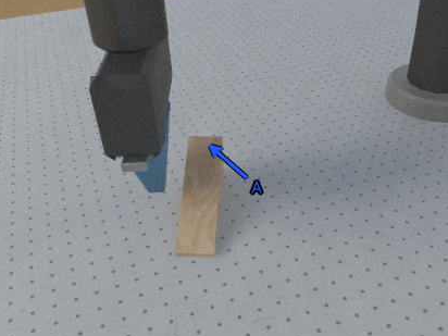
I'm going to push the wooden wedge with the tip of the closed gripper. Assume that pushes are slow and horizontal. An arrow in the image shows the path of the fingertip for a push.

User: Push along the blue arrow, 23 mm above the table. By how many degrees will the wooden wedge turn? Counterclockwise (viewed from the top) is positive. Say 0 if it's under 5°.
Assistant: 20
